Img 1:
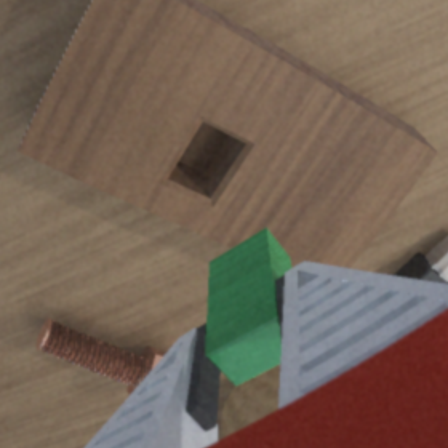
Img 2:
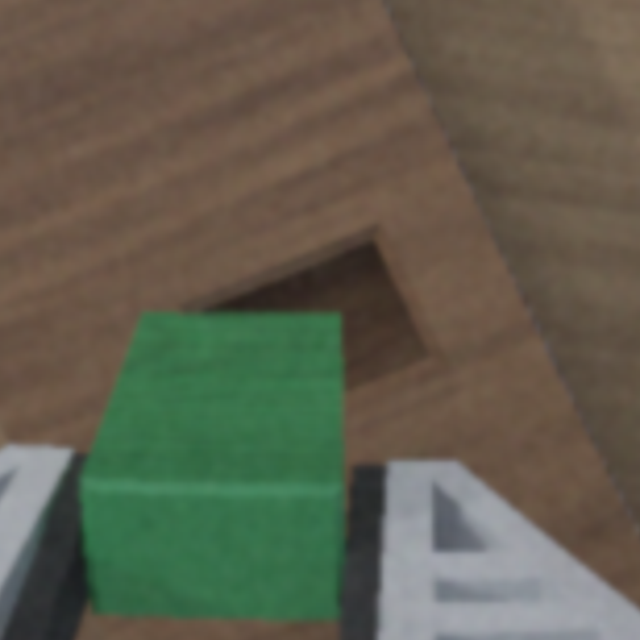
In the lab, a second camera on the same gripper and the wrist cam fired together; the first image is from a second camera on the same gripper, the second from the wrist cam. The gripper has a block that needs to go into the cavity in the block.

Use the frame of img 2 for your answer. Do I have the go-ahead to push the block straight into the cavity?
Not yet. Tilt the block's rear end 3 degrees to the left and 7 degrees toward the top of the picture, pivoting on its tip. Roll it 24 degrees anticlockwise, as seen from its rear end. Move the block 2.6 mm to the right and 5.9 mm toward the bottom of the picture. Then guide it straight in.
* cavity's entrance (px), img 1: (207, 164)
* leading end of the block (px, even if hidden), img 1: (249, 258)
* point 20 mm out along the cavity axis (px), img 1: (215, 202)
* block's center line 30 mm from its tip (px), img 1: (255, 349)
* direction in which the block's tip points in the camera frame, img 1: [-0.03, -0.37, 0.93]
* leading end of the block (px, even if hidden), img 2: (243, 367)
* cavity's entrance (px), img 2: (314, 338)
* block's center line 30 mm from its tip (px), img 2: (216, 544)
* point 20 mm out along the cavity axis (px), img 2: (298, 385)
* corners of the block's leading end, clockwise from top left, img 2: (150, 316), (333, 318), (336, 416), (155, 413)
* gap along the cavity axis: 38.4 mm
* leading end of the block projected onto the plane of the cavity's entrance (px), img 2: (288, 280)
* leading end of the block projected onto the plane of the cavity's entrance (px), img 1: (227, 174)

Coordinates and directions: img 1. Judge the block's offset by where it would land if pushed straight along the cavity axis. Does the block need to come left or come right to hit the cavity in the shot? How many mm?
Left, 4.7 mm

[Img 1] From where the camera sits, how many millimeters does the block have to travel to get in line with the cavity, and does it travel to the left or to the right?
4.7 mm, to the left
